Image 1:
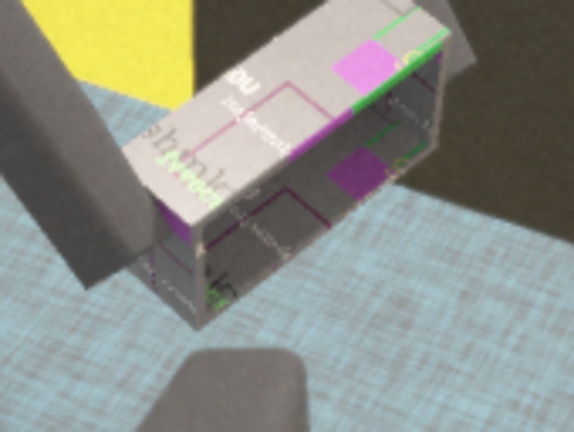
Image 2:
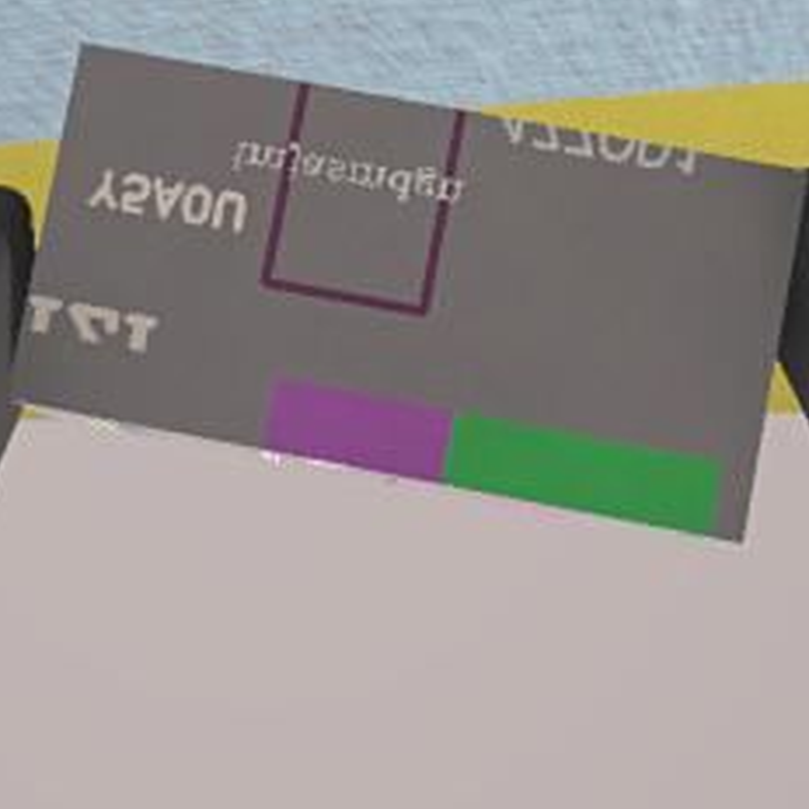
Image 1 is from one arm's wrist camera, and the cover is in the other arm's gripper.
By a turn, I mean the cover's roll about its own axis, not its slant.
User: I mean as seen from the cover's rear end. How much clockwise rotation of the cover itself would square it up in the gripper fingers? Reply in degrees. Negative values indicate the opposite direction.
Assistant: -11.7

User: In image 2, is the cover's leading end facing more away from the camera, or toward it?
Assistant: Away

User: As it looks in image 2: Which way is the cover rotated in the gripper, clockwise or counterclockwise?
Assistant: Clockwise

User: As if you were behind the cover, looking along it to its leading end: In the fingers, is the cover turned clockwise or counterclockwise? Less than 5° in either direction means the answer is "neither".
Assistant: Clockwise

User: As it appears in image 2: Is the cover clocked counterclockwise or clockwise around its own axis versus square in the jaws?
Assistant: Clockwise

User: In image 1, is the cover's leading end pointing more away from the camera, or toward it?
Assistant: Toward
